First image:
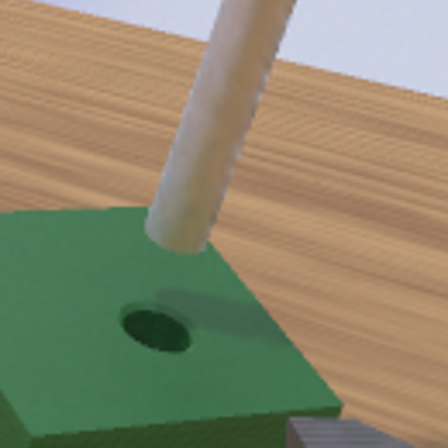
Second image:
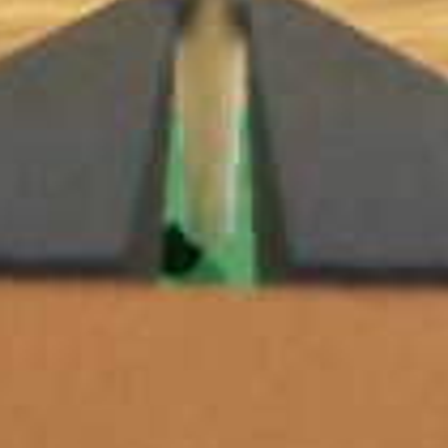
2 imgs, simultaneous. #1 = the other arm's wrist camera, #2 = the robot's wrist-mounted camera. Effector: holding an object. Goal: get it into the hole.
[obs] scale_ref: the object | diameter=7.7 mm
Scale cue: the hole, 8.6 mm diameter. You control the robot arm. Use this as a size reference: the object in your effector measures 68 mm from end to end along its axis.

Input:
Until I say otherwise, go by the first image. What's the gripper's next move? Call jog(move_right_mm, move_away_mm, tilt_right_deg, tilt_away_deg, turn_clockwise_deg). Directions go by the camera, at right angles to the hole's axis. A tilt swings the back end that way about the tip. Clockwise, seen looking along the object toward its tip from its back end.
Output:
jog(1.8, -5.2, 0, 0, 0)
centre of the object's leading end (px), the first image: [175, 235]
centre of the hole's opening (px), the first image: [158, 326]
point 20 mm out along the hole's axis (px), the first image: [210, 183]
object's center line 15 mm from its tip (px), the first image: [215, 124]
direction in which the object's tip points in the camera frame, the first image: [-0.26, 0.72, 0.64]
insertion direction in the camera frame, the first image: [-0.26, 0.72, 0.64]
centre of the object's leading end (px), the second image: [208, 224]
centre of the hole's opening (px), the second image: [172, 248]
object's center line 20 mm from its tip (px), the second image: [209, 145]
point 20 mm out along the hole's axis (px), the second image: [170, 174]
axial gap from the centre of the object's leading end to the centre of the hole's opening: 9.4 mm
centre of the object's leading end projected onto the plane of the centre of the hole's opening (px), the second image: [207, 257]
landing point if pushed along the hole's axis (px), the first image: [152, 300]
